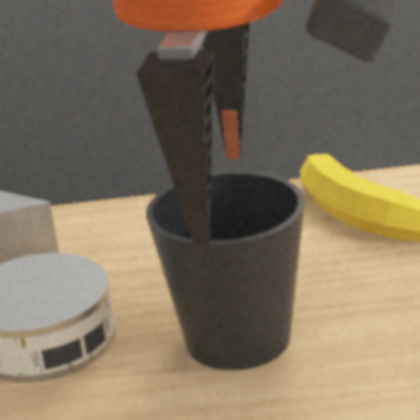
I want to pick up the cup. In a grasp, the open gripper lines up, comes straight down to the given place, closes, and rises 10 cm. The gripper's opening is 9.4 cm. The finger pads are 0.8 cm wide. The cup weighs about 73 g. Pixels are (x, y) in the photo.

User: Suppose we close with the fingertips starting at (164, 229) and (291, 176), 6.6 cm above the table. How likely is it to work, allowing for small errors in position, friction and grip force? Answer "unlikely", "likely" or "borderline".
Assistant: unlikely
